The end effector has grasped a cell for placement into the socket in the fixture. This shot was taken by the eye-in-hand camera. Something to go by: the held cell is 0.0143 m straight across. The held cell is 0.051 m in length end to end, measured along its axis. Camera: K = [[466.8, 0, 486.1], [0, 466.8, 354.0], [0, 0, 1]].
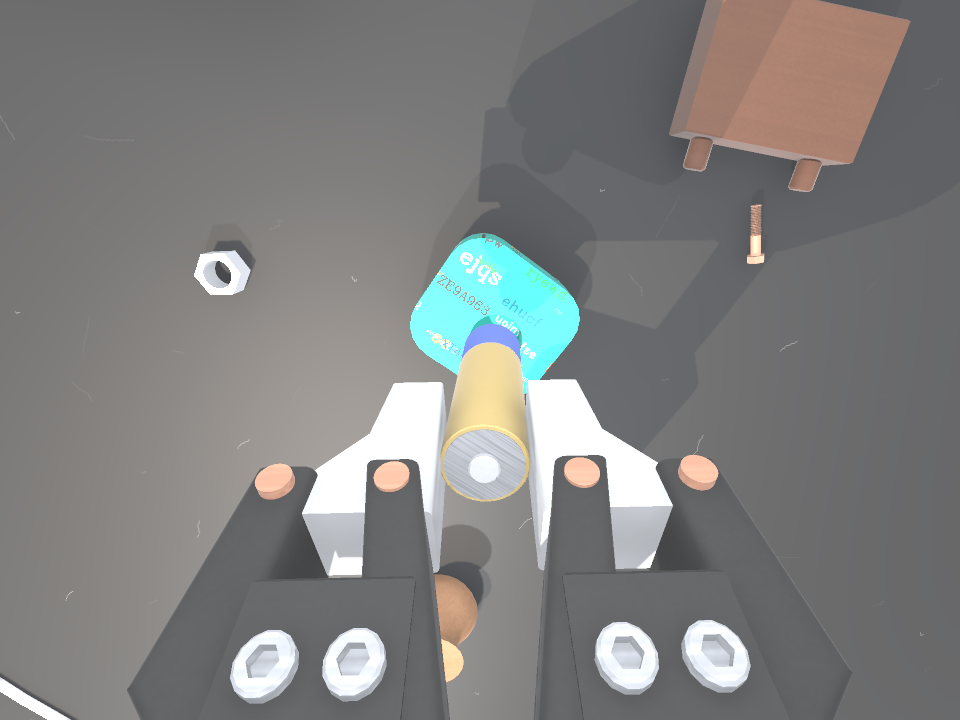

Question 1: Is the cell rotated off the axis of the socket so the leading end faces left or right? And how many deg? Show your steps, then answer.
Leading end at (492, 350)
50 mm back along its center line: (484, 465)
If it were straight, that would be at (493, 455)
The difference has a component of 9.0 px left
At about 6.45 px/mm, that's 9.0 / 6.45 = 1.4 mm
Its rear end leans asin(1.4 / 50) = 2° that way, so its leading end points right
Final answer: Right, 2°
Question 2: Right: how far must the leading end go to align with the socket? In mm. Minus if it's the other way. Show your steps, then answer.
Leading end at (492, 350), socket at (495, 340)
Gap along the axis ≈ 23.4 mm
Pushed straight in, it lands at (491, 324)
Its miss has a component of 3.7 px left
Scale that way ≈ 3.29 px/mm
Offset = 3.7 / 3.29 = 1.1 mm
Final answer: 1.1
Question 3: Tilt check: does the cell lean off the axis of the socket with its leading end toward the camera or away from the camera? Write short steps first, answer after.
If it were straight, the cell would be seen about 19° from end-on
It's seen about 21° from end-on
Its rear end leans 21 - 19 = 2° away from the camera, so its leading end points toward the camera
Final answer: Toward
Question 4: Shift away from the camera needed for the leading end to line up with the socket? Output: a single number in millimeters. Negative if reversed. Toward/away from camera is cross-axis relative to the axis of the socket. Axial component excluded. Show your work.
Leading end at (492, 350), socket at (495, 340)
Gap along the axis ≈ 23.4 mm
Pushed straight in, it lands at (491, 324)
Its miss has a component of 15.7 px toward the camera
Scale that way ≈ 3.15 px/mm
Offset = 15.7 / 3.15 = 5.0 mm
Final answer: 5.0
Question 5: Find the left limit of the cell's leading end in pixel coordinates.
(464, 350)
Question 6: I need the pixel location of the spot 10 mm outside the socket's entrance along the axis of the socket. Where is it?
(496, 351)
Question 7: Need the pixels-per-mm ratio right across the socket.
3.3
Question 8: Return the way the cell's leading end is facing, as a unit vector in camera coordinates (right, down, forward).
[0.03, -0.37, 0.93]
